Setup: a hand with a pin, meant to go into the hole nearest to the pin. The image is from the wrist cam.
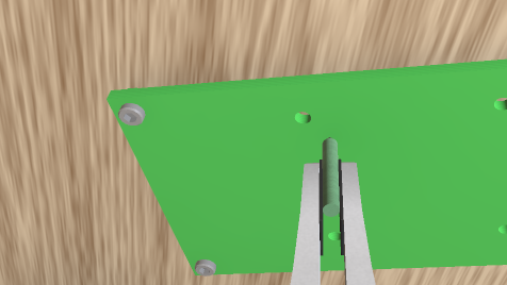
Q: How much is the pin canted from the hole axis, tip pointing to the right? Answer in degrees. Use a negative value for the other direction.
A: -4

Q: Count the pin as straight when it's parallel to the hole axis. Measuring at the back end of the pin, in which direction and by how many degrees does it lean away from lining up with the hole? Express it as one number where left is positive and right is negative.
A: -4°
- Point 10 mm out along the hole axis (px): (298, 145)
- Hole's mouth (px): (302, 117)

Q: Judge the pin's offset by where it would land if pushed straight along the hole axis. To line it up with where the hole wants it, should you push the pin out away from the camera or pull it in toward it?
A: Pull in

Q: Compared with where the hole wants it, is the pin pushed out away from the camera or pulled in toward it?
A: Pushed out
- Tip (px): (329, 138)
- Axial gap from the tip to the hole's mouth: 0 mm
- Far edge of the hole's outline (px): (302, 123)

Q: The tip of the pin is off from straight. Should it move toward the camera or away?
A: toward

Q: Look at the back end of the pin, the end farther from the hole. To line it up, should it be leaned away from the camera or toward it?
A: Away
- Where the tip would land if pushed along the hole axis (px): (329, 138)
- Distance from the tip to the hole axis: 10 mm
